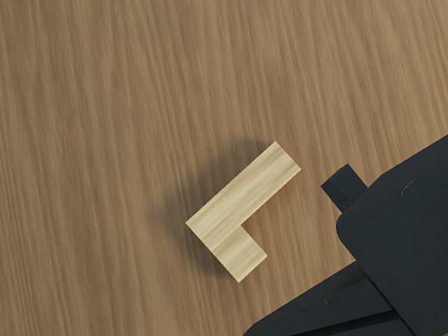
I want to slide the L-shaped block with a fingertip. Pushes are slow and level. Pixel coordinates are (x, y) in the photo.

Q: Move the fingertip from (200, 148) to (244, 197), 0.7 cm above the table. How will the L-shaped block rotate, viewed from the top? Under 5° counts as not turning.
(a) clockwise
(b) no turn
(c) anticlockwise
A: a
